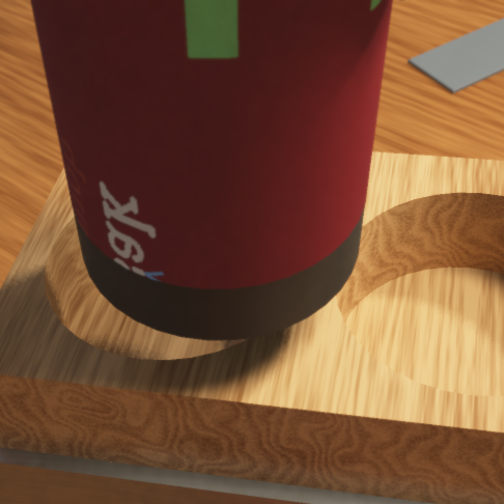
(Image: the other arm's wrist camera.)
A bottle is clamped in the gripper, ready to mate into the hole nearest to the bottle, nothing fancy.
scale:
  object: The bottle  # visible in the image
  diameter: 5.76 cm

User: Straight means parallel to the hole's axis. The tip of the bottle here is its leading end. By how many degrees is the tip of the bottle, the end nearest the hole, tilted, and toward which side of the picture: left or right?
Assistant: 4° to the left
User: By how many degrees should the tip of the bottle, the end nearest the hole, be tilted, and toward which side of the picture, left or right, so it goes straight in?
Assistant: 4° to the right
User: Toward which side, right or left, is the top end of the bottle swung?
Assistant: right
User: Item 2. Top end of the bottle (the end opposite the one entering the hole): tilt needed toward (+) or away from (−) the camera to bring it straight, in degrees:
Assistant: -3°
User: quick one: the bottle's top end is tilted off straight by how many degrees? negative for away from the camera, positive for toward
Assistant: +3°
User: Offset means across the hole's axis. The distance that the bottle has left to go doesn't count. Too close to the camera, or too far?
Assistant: Too close.
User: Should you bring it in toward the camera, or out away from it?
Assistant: Out away from it
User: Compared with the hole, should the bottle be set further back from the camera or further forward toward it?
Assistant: Further back
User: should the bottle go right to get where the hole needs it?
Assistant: no
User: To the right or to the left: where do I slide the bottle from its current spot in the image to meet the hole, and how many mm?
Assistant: To the left, 10.3 mm
